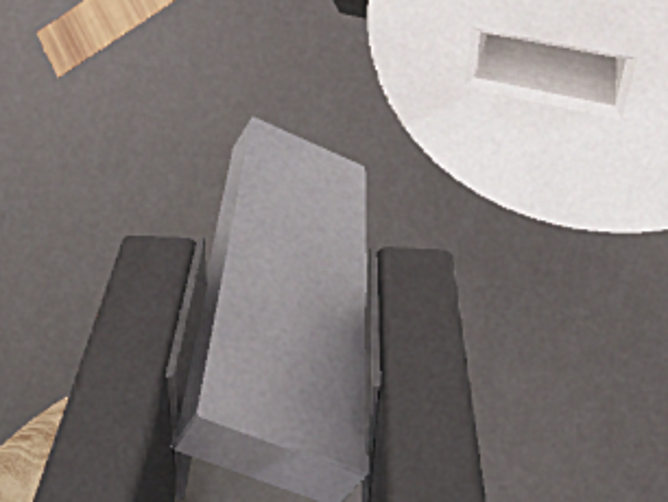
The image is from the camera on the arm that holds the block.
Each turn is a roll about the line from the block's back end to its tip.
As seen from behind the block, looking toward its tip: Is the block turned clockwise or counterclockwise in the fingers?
clockwise

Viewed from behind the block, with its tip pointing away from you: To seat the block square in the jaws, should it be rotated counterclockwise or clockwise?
counterclockwise

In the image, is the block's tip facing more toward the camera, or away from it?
away

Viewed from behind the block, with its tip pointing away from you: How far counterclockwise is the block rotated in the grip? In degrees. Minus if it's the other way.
-26
